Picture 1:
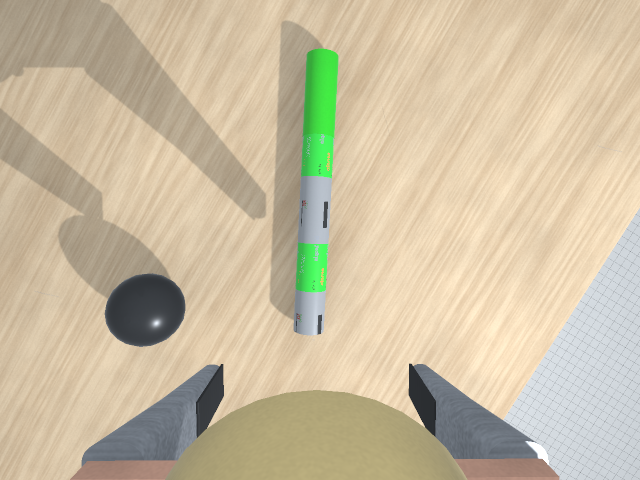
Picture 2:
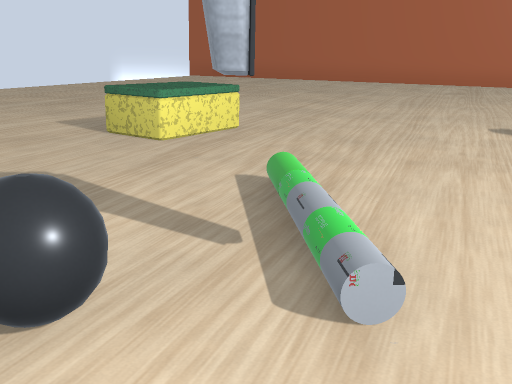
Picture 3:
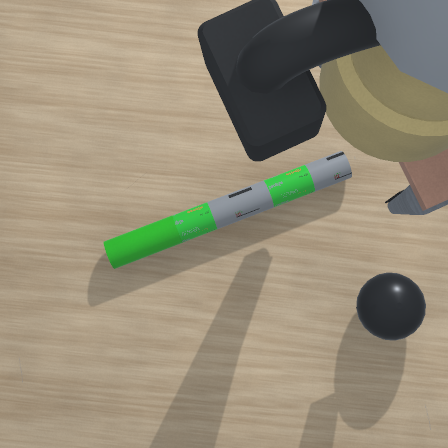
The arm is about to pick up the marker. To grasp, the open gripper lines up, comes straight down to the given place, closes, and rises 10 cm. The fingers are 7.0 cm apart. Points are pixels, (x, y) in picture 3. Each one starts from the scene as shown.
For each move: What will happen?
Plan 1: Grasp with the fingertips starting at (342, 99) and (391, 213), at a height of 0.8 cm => The fingers miss it, and close on air.
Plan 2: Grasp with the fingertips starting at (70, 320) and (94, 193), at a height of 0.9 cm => The fingers miss it, and close on air.
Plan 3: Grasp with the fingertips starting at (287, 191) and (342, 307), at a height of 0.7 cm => A finger hits the ball on the way in.
